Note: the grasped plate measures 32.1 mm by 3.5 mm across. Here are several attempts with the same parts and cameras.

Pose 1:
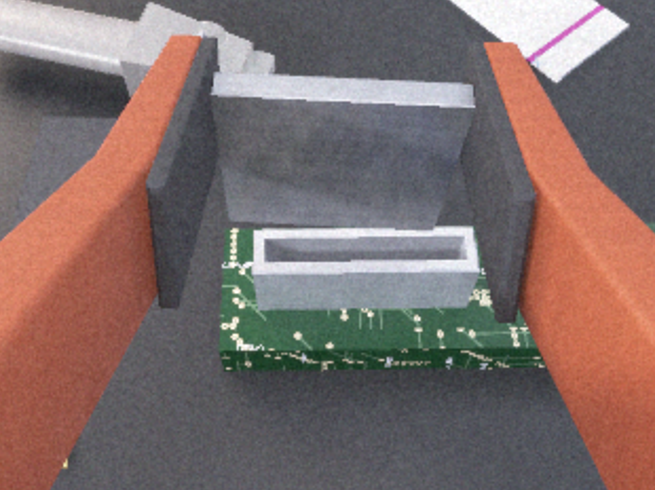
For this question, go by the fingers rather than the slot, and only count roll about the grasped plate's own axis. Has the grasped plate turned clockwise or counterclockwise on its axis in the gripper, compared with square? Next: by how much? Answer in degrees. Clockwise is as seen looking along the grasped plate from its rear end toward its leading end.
clockwise, 0.1°
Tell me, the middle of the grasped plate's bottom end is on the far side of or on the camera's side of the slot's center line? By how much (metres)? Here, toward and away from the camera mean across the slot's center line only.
far side, 0.0021 m
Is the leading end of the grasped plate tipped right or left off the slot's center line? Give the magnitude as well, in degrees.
left, 1.7°
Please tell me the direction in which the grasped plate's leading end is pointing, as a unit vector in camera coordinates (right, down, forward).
[0.00, 0.59, 0.80]
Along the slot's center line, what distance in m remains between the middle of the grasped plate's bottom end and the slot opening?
0.0061 m

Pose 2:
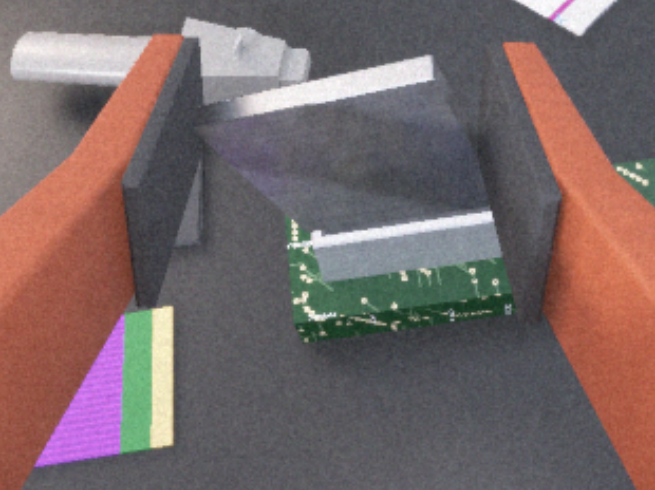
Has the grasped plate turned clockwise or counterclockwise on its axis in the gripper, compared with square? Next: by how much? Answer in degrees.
counterclockwise, 1.0°
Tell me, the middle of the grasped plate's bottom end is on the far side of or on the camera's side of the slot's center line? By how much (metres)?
camera's side, 0.0070 m
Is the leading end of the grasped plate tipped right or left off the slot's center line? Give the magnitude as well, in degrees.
right, 15.4°
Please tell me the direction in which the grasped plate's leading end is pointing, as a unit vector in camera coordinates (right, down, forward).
[0.42, 0.54, 0.73]
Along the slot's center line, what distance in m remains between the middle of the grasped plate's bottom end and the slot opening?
0.0148 m
